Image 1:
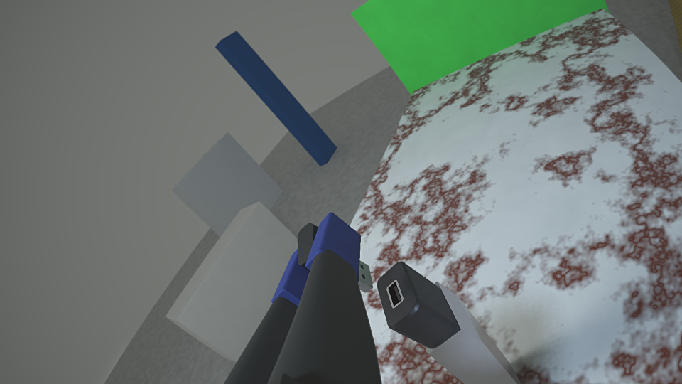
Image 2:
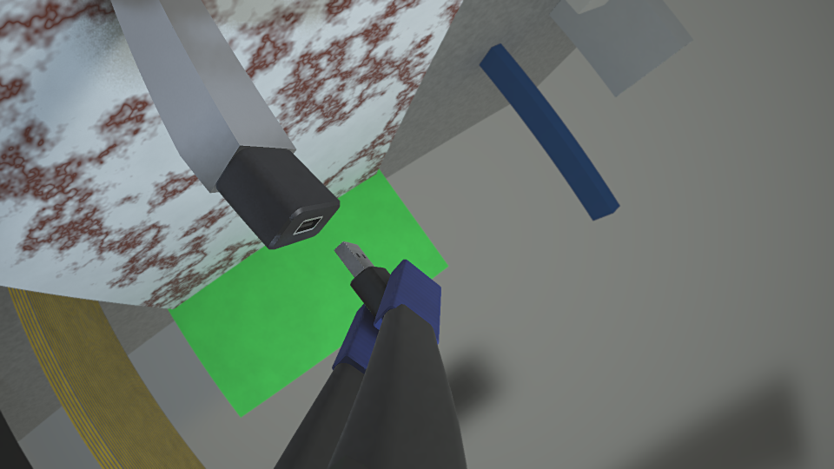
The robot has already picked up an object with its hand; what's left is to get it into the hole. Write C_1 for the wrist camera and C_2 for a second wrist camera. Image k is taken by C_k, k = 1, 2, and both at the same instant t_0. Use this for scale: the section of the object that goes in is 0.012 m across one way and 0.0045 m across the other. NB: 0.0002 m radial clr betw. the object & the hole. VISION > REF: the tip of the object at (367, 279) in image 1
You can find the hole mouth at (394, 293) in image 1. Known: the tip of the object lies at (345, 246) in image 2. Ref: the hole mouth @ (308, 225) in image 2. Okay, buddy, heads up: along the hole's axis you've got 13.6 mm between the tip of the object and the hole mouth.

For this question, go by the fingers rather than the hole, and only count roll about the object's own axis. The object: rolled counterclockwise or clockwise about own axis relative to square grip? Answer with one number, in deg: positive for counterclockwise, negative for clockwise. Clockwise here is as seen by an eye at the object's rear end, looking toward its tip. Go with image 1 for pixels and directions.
-11
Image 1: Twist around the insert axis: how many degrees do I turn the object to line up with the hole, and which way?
11°, counterclockwise
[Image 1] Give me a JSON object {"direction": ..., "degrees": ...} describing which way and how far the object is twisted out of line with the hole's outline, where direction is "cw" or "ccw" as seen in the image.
{"direction": "cw", "degrees": 11}
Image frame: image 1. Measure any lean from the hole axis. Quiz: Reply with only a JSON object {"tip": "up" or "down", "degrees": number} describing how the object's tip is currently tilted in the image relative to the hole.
{"tip": "up", "degrees": 2}
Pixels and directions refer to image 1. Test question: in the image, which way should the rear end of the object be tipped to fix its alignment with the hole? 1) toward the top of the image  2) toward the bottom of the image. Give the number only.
1
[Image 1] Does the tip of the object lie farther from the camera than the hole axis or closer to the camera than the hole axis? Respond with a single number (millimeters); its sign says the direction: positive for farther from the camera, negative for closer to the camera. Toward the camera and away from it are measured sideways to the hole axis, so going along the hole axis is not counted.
+4
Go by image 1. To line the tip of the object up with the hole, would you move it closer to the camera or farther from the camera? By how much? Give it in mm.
Closer, 4 mm
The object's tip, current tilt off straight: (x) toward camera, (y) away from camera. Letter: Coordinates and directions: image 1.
y
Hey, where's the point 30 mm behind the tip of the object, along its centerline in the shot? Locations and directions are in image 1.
(316, 249)
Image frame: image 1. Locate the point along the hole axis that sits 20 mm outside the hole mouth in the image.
(362, 273)
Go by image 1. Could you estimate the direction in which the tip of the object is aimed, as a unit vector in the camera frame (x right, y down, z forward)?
[0.68, 0.52, 0.51]
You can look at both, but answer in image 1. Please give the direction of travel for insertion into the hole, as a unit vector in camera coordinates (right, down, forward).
[0.75, 0.57, 0.34]
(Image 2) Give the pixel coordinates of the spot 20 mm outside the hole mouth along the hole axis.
(350, 268)
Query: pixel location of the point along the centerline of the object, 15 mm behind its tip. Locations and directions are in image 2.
(373, 282)
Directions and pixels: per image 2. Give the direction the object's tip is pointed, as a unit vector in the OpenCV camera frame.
[-0.63, -0.74, 0.23]
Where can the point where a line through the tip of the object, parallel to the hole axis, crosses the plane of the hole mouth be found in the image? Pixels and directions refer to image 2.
(317, 218)
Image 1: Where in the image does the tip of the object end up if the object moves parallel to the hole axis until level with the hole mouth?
(388, 292)
